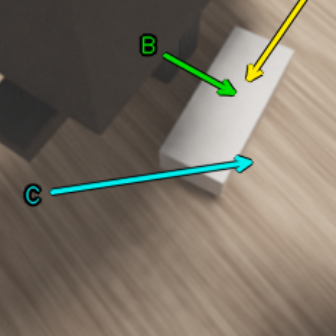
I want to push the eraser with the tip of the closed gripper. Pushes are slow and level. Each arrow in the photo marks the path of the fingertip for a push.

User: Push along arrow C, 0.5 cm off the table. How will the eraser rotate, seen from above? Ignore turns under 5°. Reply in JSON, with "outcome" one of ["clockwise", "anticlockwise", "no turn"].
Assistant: {"outcome": "anticlockwise"}
